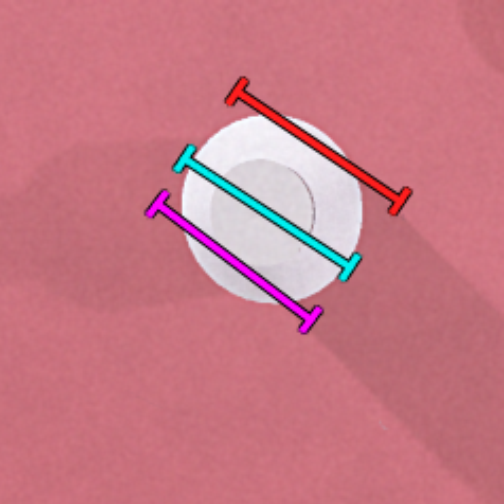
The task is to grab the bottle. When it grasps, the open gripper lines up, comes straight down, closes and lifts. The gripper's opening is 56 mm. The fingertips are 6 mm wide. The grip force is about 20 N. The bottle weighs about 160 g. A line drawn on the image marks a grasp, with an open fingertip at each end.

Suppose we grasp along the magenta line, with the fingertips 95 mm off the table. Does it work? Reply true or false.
false
